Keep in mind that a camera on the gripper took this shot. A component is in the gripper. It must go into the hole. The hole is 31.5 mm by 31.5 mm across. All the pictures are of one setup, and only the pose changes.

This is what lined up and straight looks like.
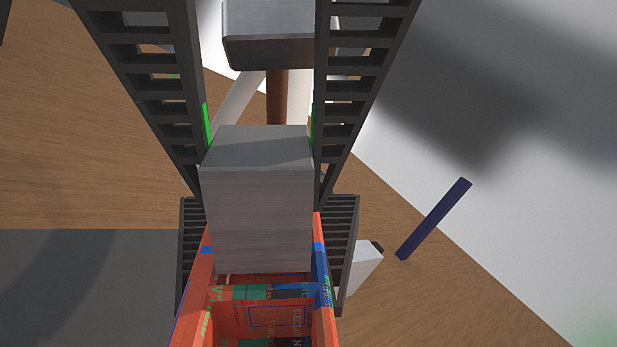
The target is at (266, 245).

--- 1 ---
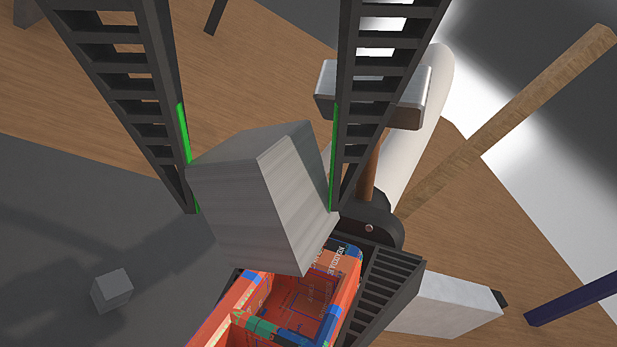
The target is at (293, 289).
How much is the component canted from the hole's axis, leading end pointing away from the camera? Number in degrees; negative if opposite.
-9

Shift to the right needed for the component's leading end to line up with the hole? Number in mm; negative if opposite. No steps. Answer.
2

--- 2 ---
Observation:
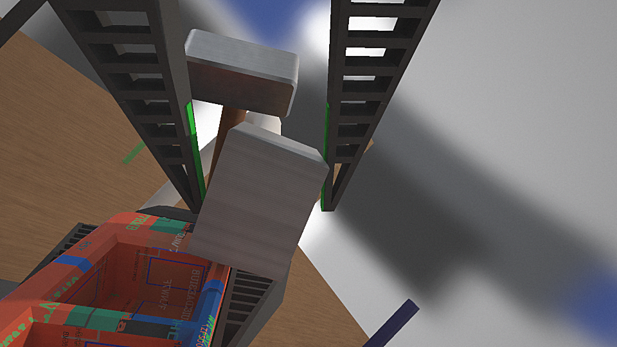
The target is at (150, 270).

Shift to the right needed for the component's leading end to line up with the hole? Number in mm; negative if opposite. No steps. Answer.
-26

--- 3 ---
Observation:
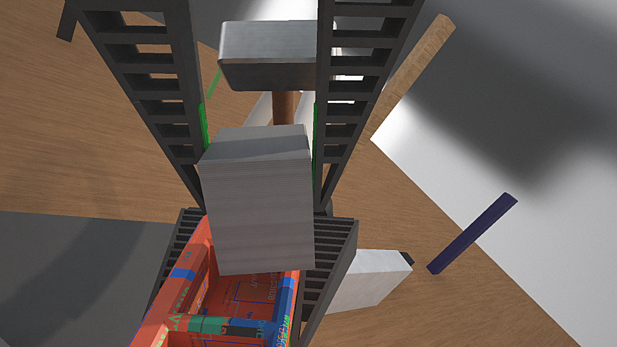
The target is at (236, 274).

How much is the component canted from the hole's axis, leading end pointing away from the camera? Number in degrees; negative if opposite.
-6

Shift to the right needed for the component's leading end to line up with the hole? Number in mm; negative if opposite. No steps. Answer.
-13

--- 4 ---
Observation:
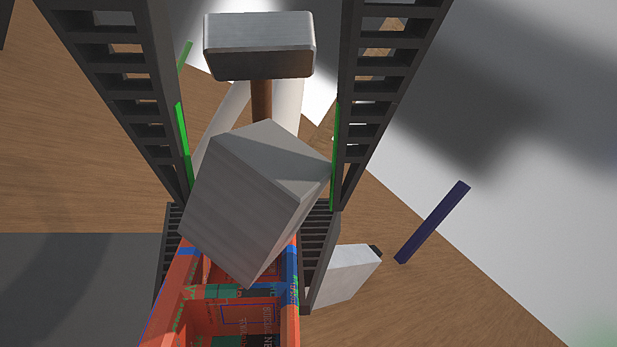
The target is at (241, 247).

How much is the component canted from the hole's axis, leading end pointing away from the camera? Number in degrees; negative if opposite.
9

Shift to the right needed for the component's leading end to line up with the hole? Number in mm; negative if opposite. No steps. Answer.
1

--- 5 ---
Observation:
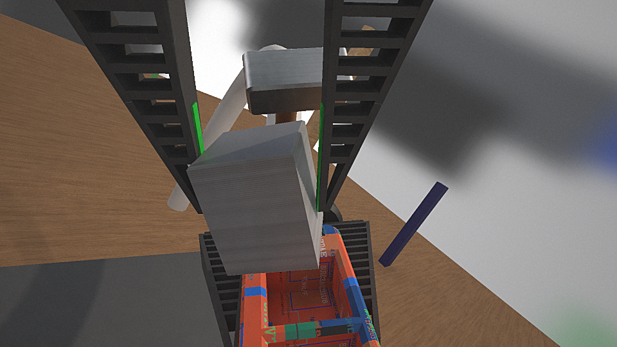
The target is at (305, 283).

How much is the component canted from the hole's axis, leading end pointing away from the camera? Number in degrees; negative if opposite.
-4

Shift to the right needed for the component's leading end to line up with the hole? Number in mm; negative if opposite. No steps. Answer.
9
